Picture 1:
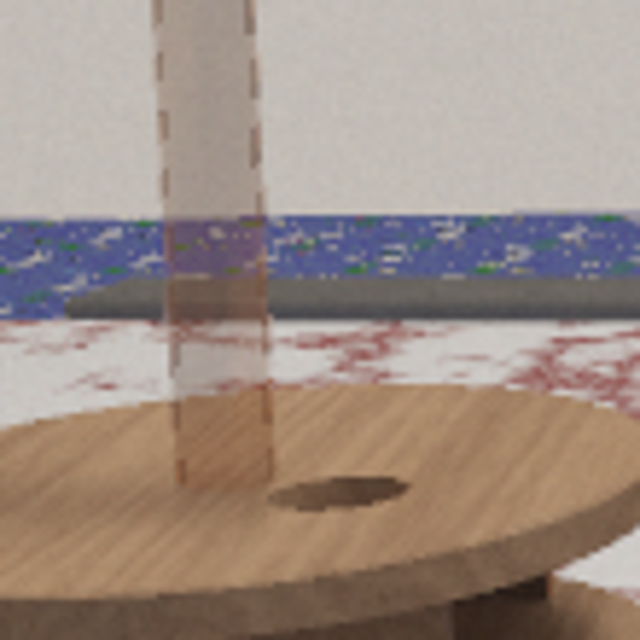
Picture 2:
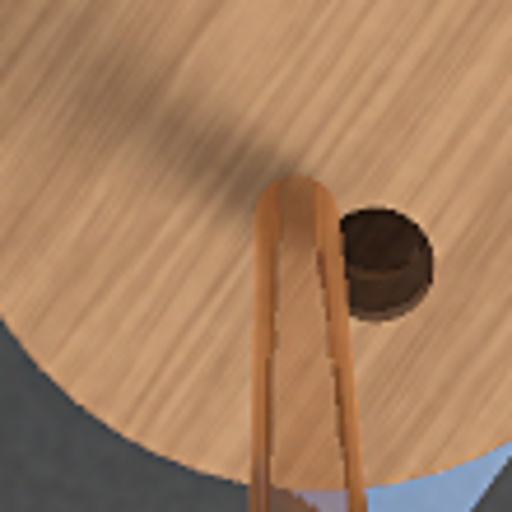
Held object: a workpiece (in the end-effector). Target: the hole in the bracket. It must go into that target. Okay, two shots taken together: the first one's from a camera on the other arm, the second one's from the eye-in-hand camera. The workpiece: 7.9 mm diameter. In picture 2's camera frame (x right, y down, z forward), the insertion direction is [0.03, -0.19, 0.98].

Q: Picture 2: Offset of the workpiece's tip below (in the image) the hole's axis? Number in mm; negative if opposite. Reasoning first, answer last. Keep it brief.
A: Tip at [296, 216], hole at [375, 265]
Gap along the axis ≈ 1.5 mm
Pushed straight in, it lands at [297, 212]
Its miss has a component of 52.3 px up in the image
Scale that way ≈ 10.38 px/mm
Offset = 52.3 / 10.38 = 5.0 mm
Final answer: -5.0
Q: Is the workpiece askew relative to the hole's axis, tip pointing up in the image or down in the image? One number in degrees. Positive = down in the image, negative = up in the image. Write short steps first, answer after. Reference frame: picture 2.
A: Tip at [296, 216]
50 mm back along its center line: [304, 407]
If it were straight, that would be at [283, 367]
The difference has a component of 41.0 px down in the image
At about 13.09 px/mm, that's 41.0 / 13.09 = 3.1 mm
Its tail end leans asin(3.1 / 50) = 4° that way, so its tip points up in the image
Final answer: -4
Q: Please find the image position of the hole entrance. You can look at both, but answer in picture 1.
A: [338, 493]
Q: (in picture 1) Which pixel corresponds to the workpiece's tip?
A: [225, 478]
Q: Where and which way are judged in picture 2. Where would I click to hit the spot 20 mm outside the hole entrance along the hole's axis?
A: [378, 321]
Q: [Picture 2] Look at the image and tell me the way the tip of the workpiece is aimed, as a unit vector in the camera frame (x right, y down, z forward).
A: [0.00, -0.25, 0.97]
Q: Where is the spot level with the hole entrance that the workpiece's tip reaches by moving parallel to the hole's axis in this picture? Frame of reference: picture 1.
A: [227, 497]
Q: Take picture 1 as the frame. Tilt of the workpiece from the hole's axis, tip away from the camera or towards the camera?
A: away
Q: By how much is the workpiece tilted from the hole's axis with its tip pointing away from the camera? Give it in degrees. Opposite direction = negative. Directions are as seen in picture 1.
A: +3
